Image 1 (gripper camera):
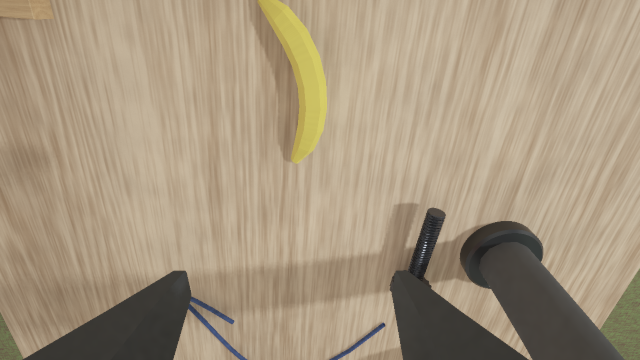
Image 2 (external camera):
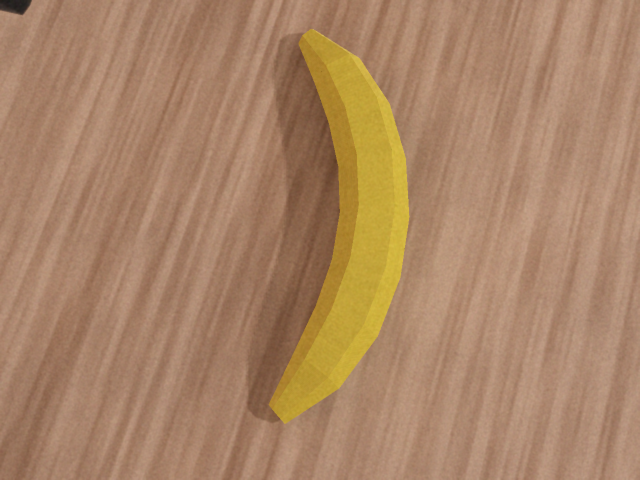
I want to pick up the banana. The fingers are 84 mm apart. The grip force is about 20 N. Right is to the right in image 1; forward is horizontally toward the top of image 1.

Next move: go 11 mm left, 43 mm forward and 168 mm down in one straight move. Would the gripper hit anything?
No
